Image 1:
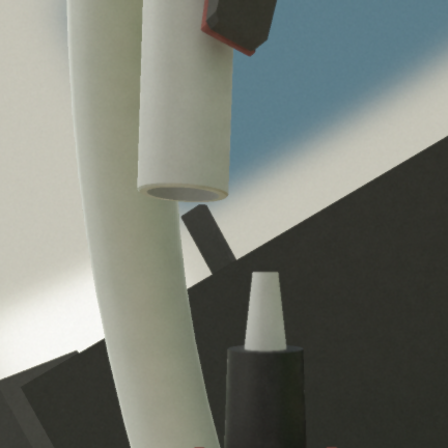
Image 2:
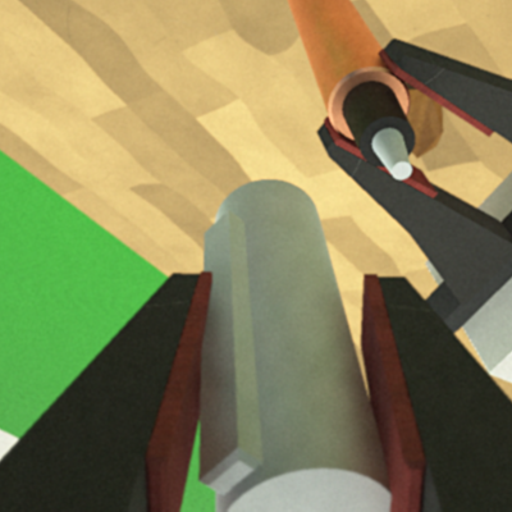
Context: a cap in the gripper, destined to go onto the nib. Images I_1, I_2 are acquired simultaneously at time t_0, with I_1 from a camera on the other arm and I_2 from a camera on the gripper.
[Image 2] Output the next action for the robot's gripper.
Tilt the cap's rear end 2.2° away from the viewer, pivoting on its leading end. Move the cap 21.0 mm to the right and 6.4 mm away from the viewer. Then push it straight on.
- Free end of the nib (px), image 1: (265, 272)
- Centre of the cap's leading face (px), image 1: (183, 194)
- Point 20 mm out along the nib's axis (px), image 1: (265, 112)
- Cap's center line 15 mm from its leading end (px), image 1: (186, 98)
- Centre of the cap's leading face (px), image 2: (267, 224)
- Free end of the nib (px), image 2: (401, 170)
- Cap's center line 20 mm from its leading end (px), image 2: (280, 321)
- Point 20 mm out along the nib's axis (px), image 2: (439, 247)
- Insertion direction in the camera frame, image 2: [-0.10, -0.44, 0.89]
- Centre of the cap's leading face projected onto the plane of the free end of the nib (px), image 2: (261, 176)
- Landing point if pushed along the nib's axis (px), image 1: (183, 275)
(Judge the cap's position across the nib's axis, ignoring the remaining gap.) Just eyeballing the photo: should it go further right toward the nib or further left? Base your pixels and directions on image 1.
It should go further right.
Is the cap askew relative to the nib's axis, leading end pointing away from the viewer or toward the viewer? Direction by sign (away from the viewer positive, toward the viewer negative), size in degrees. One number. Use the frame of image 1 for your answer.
-1.1
